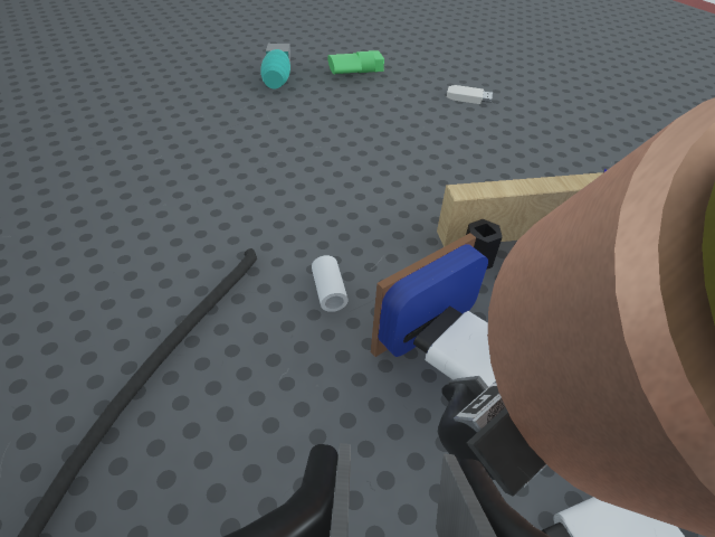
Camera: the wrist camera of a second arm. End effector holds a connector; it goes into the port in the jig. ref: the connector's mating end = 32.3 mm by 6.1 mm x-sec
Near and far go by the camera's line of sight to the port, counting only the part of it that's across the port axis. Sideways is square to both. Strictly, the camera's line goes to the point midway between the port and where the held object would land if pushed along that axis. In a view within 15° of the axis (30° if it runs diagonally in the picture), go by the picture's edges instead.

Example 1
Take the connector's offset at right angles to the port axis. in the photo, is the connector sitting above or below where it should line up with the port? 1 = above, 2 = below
1

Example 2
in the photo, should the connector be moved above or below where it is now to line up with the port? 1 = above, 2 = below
2

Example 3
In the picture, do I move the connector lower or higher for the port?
Move it lower in the picture.

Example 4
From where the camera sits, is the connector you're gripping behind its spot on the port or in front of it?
In front

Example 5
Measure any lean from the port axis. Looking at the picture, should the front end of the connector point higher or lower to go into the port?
higher

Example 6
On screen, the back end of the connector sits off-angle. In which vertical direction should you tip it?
Down

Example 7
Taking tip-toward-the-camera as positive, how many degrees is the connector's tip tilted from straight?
8.4 degrees
